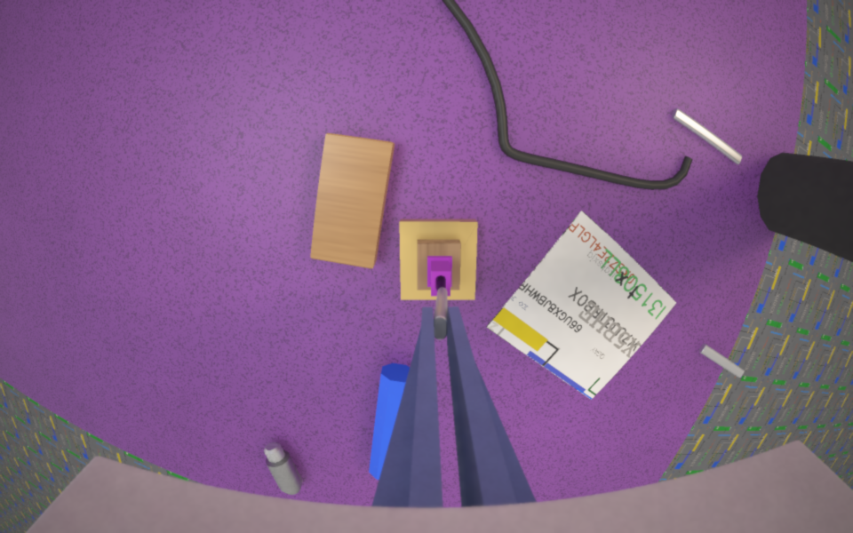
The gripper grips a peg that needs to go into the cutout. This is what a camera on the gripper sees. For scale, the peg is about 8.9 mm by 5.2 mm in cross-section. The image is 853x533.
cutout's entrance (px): x=440, y=284
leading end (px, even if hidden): x=442, y=295
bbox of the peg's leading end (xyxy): [438, 288, 446, 302]
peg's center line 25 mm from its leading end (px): x=441, y=304
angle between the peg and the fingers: 10 deg
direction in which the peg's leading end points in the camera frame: [0.05, -0.09, 0.99]
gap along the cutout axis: 2.8 mm
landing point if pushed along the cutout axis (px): x=442, y=293
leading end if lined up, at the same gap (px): x=441, y=285
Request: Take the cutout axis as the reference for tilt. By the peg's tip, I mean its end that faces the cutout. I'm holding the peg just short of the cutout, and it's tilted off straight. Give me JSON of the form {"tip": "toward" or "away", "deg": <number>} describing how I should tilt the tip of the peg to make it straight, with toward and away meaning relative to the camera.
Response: {"tip": "toward", "deg": 11}
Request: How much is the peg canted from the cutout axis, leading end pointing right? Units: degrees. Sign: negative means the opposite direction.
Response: 2
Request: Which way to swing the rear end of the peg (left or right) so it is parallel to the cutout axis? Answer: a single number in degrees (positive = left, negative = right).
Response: -2
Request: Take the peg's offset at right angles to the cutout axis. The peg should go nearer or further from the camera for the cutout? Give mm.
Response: Nearer, 5.5 mm.
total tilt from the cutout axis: 11 deg
